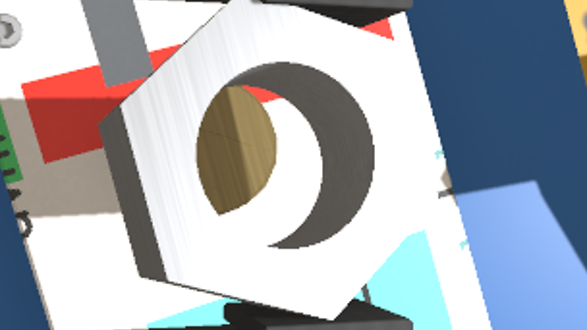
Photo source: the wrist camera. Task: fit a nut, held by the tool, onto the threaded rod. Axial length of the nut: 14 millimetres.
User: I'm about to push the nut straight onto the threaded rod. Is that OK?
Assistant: Not yet. Swing the nut's rear end 3.0° left and 3.6° down in the image, pivoting on its leading end. Move the nut 1.2 mm left and 2.5 mm up in the image. Then guide it straight on.
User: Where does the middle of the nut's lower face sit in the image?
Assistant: [245, 167]
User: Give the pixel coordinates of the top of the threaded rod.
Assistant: [209, 145]
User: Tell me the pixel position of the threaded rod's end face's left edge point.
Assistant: [142, 144]
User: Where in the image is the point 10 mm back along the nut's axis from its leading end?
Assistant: [276, 158]
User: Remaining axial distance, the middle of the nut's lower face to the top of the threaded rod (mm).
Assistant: Unclear from nearly end-on: probably 7 to 19 mm. A look from the side would settle it.
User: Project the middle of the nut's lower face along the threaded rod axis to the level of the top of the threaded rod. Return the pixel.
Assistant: [220, 168]
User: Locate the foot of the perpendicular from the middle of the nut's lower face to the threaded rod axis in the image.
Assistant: [233, 141]
